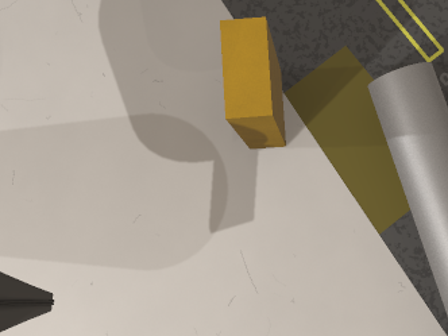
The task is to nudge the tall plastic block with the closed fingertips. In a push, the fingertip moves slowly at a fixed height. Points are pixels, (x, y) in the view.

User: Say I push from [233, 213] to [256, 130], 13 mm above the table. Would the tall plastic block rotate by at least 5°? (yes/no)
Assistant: no
